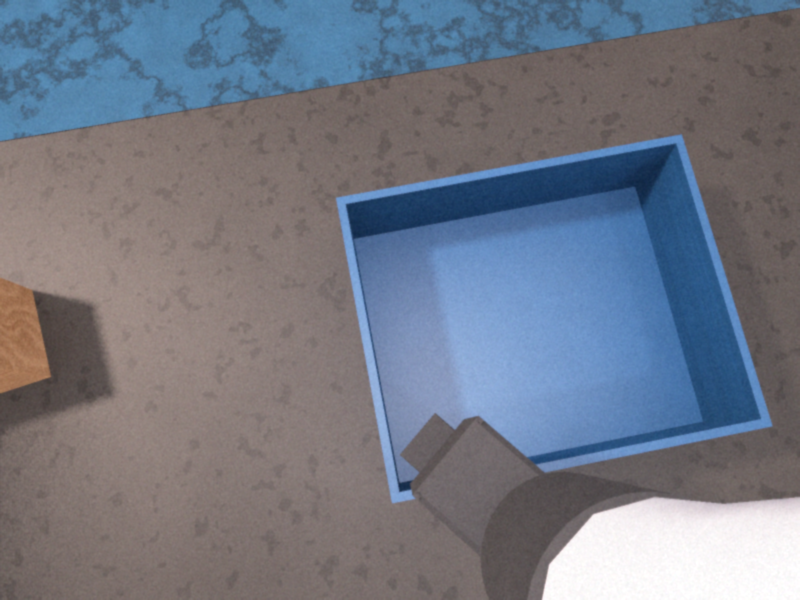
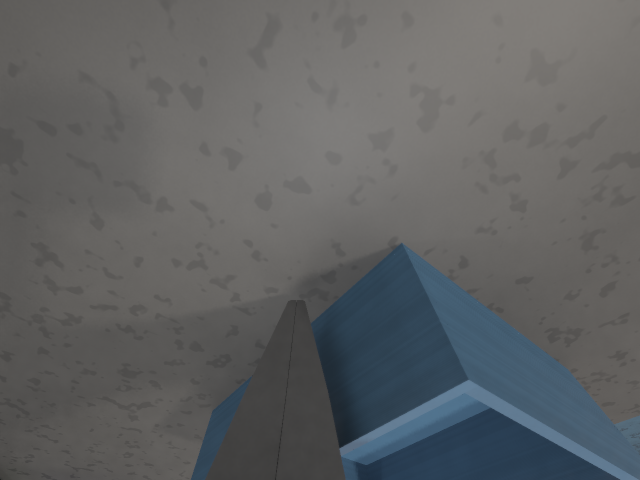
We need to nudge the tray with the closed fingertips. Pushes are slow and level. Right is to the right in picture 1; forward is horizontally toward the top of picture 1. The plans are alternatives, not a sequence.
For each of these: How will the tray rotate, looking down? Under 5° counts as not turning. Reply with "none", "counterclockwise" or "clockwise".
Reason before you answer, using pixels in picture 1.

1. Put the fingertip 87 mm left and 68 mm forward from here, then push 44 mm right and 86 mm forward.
Center of mass: (529, 321)
Path: (332, 377) to (412, 227)
Looking along the push, its line passes 81 mm left of the center of mass.
Pushing on the left turns it clockwise.
Answer: clockwise

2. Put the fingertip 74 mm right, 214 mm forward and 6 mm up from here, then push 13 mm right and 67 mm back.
Center of mass: (529, 321)
Path: (611, 124) to (643, 233)
Looking along the push, its line passes 77 mm left of the center of mass.
Pushing on the left turns it clockwise.
Answer: clockwise

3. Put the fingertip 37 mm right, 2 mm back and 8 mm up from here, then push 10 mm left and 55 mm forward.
Center of mass: (529, 321)
Path: (569, 513) to (544, 403)
The line of the push goes through the center of mass.
That leaves almost no lever to turn it.
Answer: none

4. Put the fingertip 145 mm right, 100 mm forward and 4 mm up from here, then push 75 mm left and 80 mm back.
Center of mass: (529, 321)
Path: (754, 316) to (628, 467)
Looking along the push, its line passes 89 mm left of the center of mass.
Pushing on the left turns it clockwise.
Answer: clockwise

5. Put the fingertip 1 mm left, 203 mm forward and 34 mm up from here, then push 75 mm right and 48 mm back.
Center of mass: (529, 321)
Path: (491, 119) to (637, 204)
Looking along the push, its line passes 79 mm left of the center of mass.
Pushing on the left turns it clockwise.
Answer: clockwise

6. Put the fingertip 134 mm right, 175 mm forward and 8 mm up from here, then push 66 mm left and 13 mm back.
Center of mass: (529, 321)
Path: (723, 185) to (609, 207)
Looking along the push, its line passes 56 mm right of the center of mass.
Pushing on the right turns it counterclockwise.
Answer: counterclockwise
